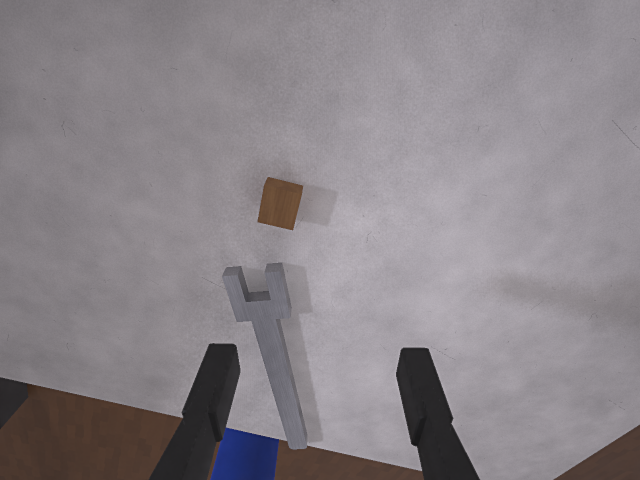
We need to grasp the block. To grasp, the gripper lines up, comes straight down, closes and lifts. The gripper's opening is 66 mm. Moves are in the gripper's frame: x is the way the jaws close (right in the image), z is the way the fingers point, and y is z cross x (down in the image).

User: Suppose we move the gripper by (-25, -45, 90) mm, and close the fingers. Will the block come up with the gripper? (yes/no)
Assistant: yes
